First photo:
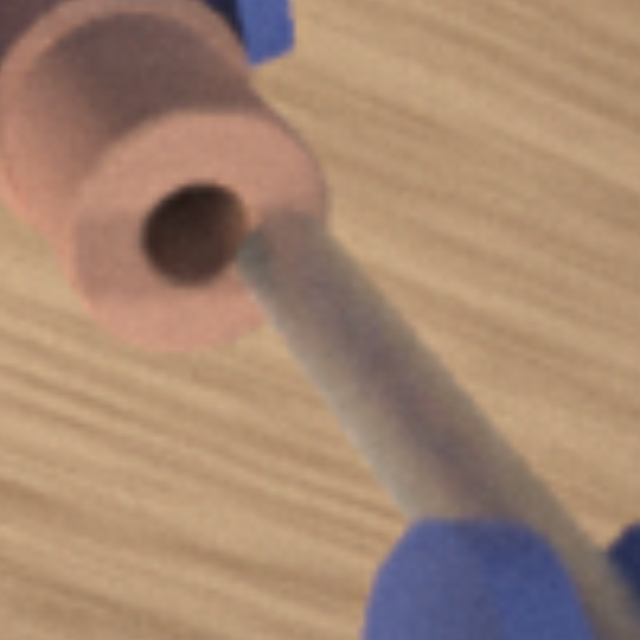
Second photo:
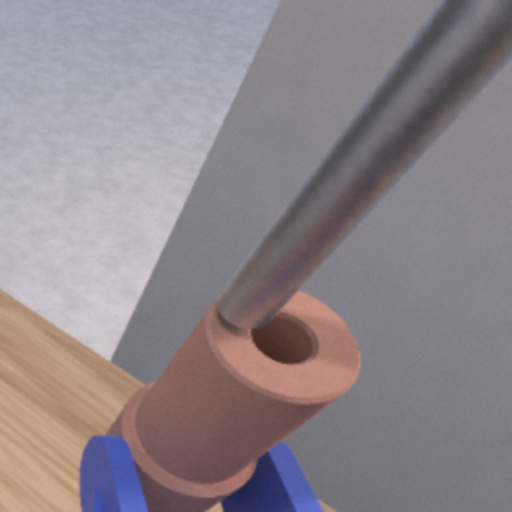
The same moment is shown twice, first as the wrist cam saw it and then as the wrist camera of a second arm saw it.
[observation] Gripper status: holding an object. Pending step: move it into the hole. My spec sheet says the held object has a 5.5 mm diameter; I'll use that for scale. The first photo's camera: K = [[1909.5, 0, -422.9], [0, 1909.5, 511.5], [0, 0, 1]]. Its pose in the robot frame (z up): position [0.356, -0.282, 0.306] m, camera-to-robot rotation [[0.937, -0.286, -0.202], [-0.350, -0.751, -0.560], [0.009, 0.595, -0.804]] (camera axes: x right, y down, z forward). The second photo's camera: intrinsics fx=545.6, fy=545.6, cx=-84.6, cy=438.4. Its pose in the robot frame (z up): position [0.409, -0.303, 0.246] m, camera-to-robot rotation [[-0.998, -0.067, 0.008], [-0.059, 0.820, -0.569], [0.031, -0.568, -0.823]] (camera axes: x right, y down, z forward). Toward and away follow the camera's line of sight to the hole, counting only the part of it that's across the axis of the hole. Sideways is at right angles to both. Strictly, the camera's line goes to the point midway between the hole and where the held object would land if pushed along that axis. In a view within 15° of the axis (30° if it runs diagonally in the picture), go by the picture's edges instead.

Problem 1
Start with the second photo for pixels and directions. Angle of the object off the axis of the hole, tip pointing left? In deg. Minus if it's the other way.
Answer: 1
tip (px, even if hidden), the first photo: (283, 254)
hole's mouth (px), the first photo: (198, 234)
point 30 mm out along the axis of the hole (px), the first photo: (372, 479)
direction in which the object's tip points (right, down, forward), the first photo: [0.04, -0.49, 0.87]
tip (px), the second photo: (241, 311)
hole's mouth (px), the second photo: (283, 337)
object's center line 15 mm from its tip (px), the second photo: (346, 184)
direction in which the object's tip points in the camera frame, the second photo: [-0.02, 0.45, 0.89]
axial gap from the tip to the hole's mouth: 0.8 mm
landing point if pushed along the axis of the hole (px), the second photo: (237, 316)
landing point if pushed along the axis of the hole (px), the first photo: (278, 248)

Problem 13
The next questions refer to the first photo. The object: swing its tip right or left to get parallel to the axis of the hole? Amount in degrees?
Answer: 1 degree left
